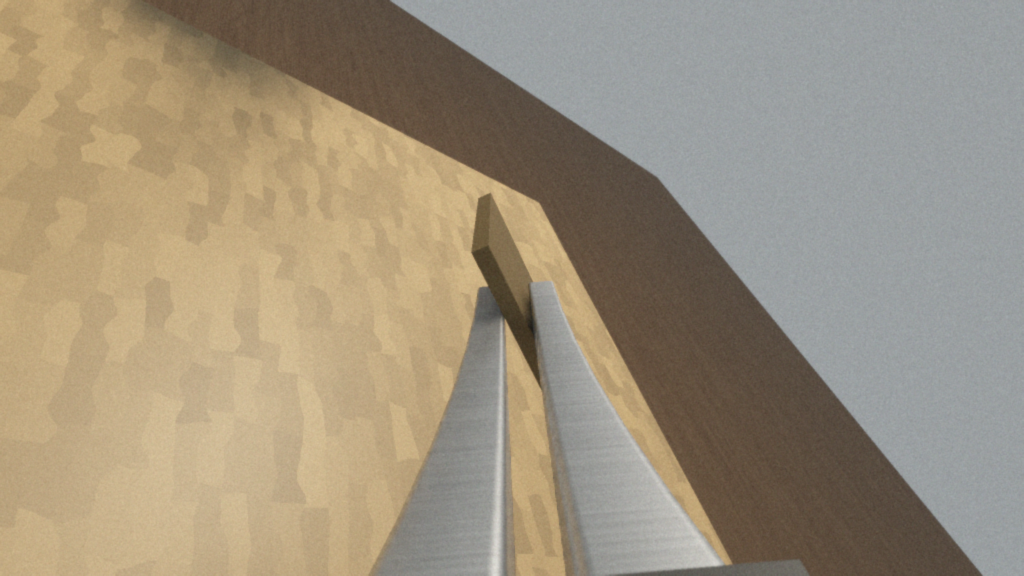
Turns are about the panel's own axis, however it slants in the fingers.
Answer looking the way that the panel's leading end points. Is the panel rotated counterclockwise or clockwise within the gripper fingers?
Counterclockwise
